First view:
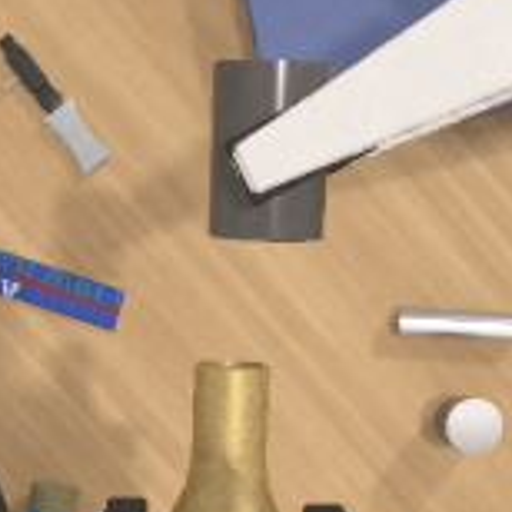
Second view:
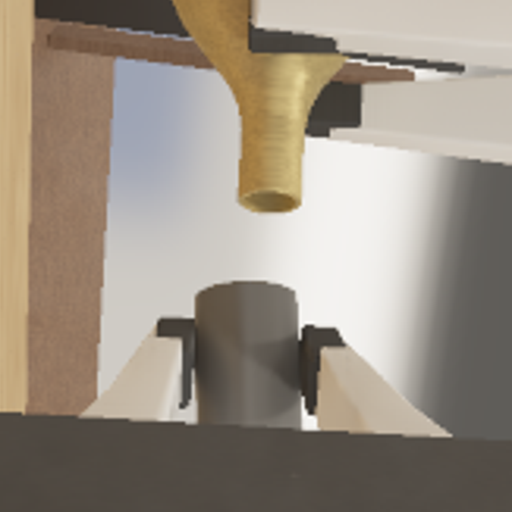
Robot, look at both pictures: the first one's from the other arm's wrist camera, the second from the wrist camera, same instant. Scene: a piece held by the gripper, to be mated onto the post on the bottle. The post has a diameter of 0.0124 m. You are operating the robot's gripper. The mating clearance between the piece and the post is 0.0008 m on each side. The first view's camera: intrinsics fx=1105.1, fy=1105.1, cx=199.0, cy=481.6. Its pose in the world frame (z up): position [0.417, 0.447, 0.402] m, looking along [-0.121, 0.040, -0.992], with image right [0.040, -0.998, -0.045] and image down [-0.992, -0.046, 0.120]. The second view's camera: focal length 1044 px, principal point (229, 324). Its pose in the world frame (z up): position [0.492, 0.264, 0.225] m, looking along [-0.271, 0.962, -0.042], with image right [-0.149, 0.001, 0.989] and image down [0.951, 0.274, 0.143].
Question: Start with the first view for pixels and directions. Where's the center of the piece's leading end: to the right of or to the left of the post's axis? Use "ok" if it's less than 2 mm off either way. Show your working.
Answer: Leading end at (265, 237), post at (232, 364)
Gap along the axis ≈ 20.4 mm
Pushed straight on, it lands at (259, 363)
Its miss has a component of 26.6 px to the right
Scale that way ≈ 6.08 px/mm
Offset = 26.6 / 6.08 = 4.4 mm
So: Right

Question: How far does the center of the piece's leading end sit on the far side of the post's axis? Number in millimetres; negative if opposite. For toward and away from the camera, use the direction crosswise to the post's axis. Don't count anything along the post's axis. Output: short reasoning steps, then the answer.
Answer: The first view: leading end at (265, 237), post at (232, 364)
The second view: leading end at (245, 296), post at (269, 202)
Let g be the gap along the axis, d the offset away from the first view's camera, and s the offset to the right in the first view
s ≈ 4.4 mm
In the first view it looks 20.7 mm out along the axis: 0.99 g + 0.11 d = 20.7
In the second view it looks -3.6 mm across the axis (right is positive): -1.0 d + 0.02 s = -3.6
Solving: g = 20.5 mm, d = 3.7 mm
So: 3.7

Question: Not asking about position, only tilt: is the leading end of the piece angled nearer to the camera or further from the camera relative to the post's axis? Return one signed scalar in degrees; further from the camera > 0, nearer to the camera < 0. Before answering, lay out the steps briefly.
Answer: If it were straight, the piece would be seen about 90° from end-on
It's seen about 86° from end-on
Its back end leans 90 - 86 = 4° nearer to the camera, so its leading end points further from the camera
So: 4
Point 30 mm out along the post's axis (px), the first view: (240, 173)
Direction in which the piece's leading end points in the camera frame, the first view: [-0.03, 0.96, 0.29]
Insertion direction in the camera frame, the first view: [-0.04, 0.98, 0.22]
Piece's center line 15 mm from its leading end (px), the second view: (247, 376)
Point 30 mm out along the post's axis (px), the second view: (262, 353)
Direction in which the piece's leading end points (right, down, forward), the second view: [-0.02, -0.96, 0.27]
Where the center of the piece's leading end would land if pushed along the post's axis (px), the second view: (251, 192)

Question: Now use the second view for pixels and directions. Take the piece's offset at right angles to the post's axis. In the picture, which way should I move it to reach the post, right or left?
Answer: right

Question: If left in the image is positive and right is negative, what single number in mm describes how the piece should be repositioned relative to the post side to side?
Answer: -3.6 mm
